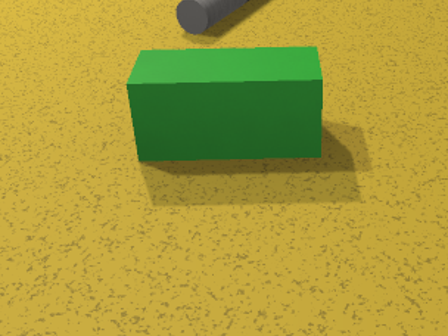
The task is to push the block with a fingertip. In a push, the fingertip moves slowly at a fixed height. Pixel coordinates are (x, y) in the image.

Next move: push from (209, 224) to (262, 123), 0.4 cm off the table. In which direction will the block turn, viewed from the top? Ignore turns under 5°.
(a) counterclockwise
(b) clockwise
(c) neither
a
